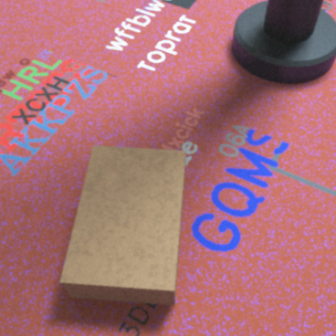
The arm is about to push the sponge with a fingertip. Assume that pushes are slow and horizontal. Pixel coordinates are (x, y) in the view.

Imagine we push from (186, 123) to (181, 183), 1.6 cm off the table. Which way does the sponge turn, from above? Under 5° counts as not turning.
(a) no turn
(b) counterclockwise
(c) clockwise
c
